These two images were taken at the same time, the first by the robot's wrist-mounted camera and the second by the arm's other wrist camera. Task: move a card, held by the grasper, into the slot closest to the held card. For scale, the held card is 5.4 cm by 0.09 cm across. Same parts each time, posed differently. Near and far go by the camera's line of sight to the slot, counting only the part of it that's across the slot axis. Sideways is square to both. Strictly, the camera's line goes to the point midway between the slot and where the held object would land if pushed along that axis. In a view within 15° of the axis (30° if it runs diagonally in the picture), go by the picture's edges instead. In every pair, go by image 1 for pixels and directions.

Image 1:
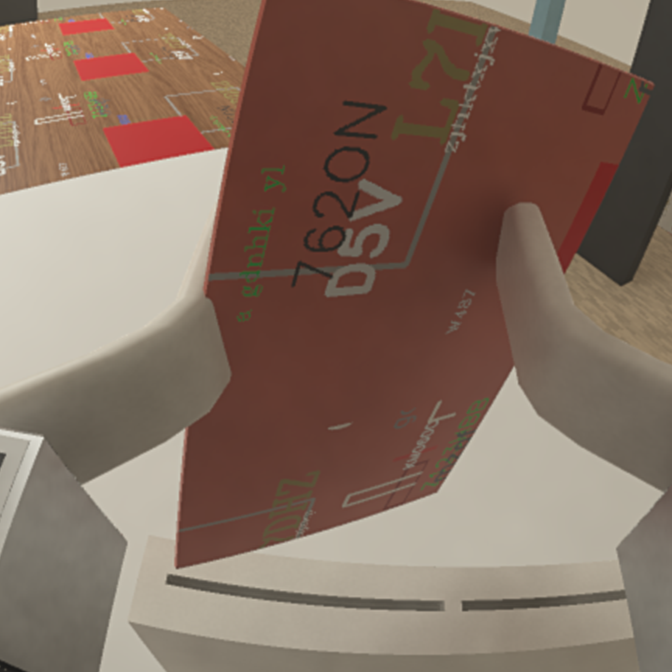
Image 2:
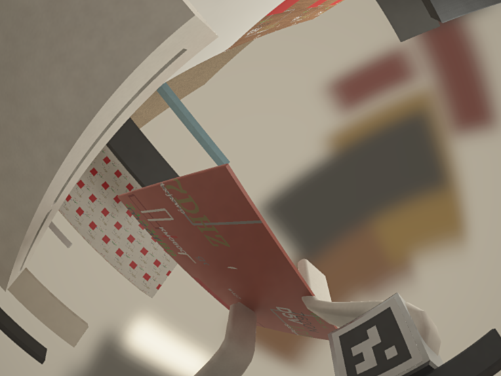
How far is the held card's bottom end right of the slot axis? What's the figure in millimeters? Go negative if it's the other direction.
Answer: 1

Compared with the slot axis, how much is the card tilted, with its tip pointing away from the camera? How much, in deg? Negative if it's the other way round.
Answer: -5

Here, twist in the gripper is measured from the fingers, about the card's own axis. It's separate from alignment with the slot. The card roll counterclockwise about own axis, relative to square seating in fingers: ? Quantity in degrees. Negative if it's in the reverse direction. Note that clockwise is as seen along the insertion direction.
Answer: 31

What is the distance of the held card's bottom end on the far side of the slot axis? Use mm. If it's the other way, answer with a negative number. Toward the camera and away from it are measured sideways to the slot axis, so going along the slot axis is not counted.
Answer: 8

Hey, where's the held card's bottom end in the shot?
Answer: (319, 530)

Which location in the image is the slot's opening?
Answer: (305, 599)

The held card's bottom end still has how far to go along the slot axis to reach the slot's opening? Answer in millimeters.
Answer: 17 mm

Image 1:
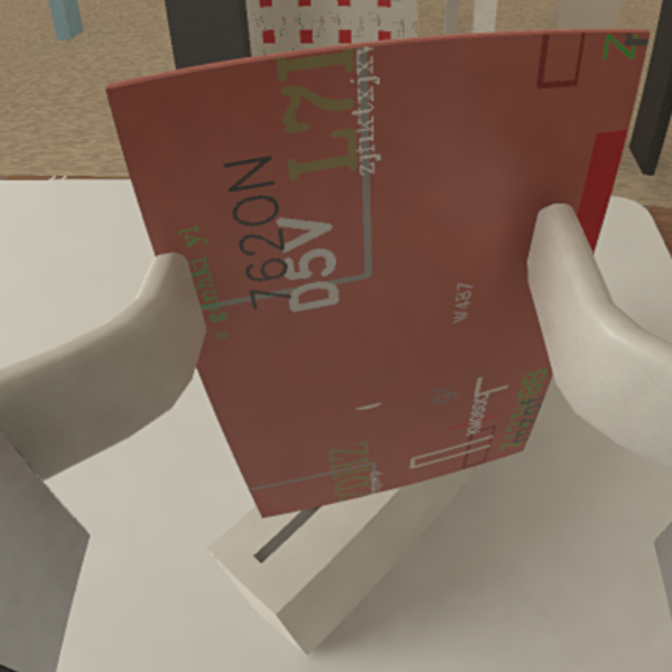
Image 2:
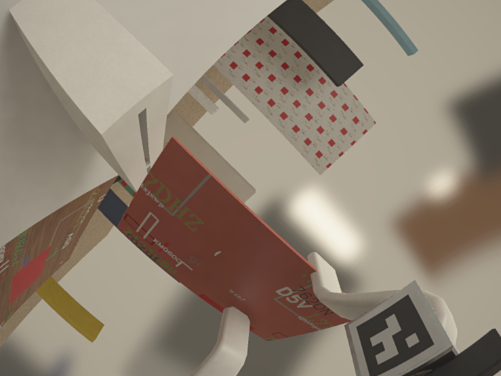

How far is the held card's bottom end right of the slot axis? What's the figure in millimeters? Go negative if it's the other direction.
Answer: 10

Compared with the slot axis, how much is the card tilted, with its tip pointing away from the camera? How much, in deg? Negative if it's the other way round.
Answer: 0

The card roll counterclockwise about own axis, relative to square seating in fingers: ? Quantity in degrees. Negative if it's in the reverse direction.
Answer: 16

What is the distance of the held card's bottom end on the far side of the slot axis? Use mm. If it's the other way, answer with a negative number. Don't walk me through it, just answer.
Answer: -8

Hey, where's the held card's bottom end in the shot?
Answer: (397, 486)

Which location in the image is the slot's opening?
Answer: (349, 471)

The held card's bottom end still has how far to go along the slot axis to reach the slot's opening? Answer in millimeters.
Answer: 8 mm

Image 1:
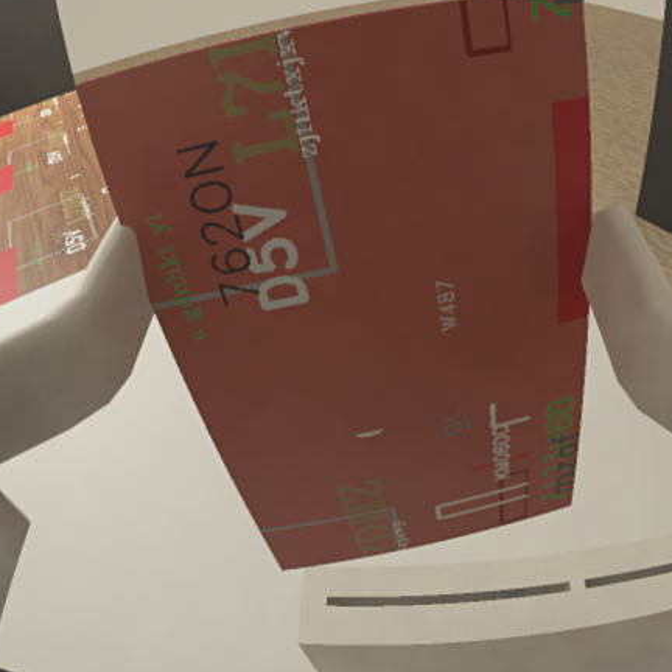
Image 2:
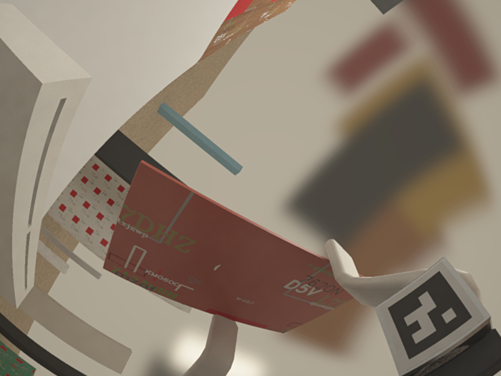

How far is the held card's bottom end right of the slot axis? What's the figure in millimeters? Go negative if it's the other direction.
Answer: -5

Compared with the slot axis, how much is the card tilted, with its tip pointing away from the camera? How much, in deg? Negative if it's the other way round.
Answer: -6

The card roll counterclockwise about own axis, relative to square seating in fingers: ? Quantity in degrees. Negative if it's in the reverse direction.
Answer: 8

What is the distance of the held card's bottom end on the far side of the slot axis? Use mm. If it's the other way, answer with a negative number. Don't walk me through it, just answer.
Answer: -1

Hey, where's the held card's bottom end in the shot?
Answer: (428, 543)

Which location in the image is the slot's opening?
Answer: (450, 598)

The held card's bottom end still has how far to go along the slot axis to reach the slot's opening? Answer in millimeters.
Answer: 31 mm

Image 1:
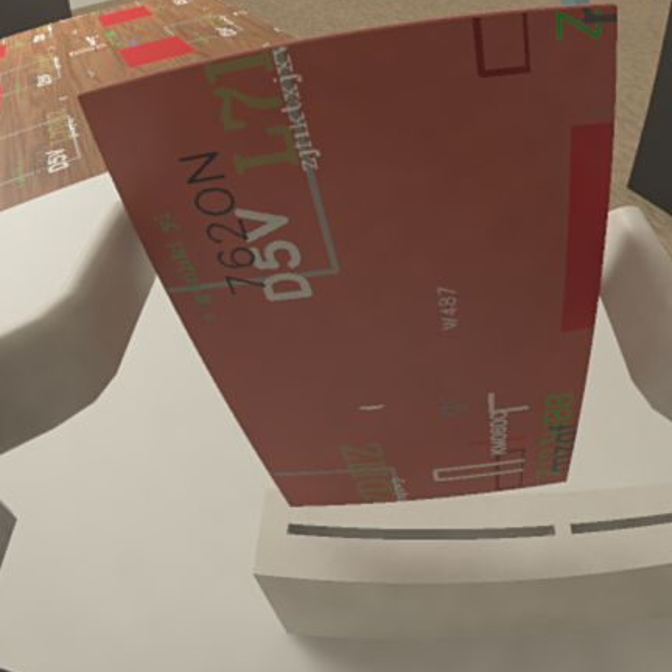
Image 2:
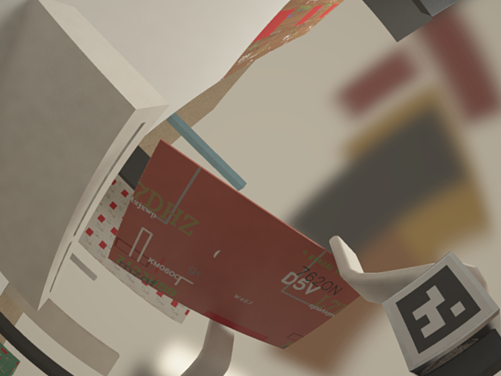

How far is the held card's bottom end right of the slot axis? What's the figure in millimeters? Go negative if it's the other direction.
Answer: -1

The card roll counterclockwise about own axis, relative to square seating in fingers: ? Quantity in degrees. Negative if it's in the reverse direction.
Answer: 0

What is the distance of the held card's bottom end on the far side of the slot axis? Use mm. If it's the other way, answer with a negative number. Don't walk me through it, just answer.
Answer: 3

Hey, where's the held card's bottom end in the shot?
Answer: (426, 497)

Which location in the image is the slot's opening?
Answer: (423, 534)

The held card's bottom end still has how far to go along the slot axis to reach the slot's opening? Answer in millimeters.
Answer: 11 mm

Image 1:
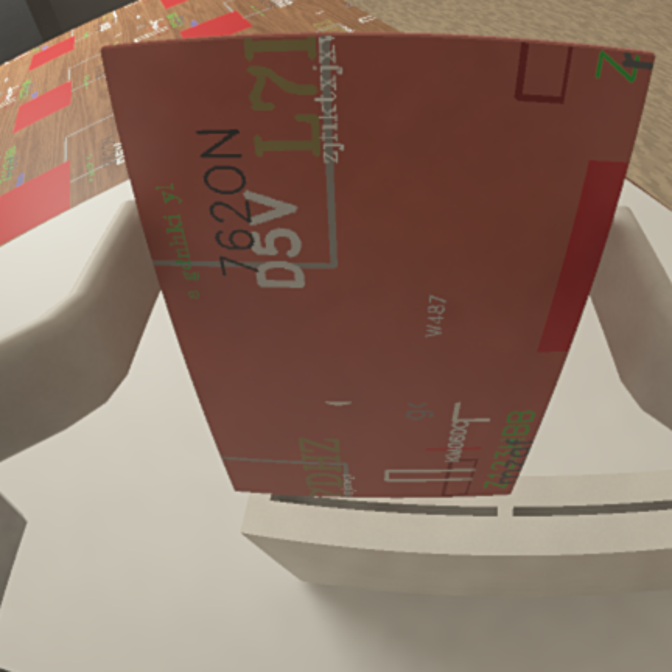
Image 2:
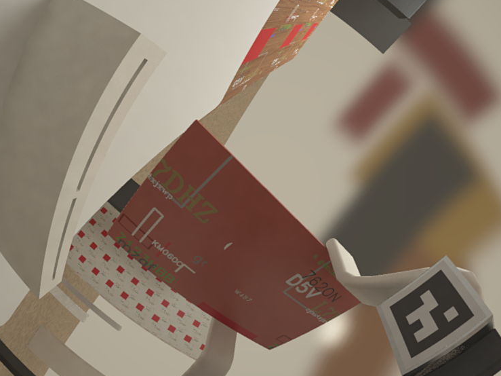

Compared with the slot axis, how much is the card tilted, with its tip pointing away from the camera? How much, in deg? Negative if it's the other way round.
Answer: -2

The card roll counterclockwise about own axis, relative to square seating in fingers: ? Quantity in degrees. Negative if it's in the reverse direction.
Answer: 0

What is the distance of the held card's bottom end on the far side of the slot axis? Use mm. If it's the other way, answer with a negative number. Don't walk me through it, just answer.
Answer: -7

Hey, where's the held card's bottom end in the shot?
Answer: (372, 496)

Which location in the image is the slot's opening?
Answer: (379, 506)

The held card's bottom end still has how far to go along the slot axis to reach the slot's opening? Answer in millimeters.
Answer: 25 mm

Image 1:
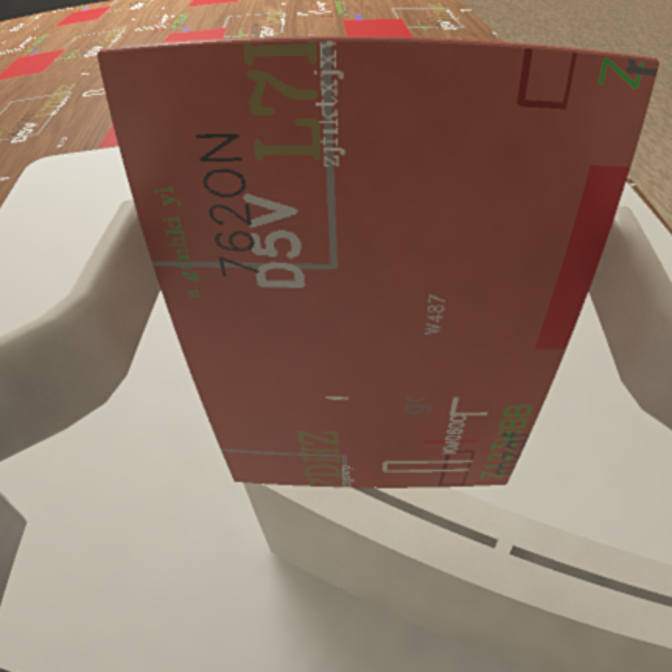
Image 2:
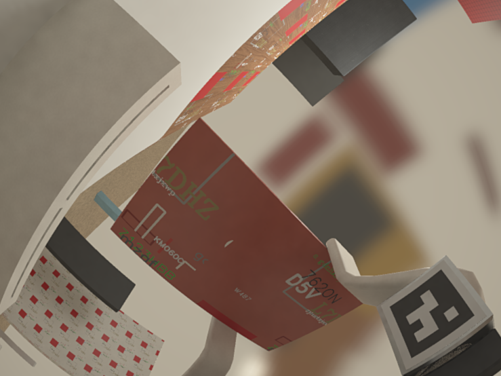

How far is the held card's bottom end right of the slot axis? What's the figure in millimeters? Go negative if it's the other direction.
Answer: -3

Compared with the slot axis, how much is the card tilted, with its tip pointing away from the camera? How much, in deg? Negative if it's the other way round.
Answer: 2

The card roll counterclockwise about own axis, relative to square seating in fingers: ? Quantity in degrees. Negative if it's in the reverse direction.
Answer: 0

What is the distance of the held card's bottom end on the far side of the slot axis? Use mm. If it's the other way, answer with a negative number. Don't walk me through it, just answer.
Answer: -7

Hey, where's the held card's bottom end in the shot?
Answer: (370, 486)

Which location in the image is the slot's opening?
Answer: (384, 497)

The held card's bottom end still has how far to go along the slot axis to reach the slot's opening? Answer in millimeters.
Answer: 19 mm
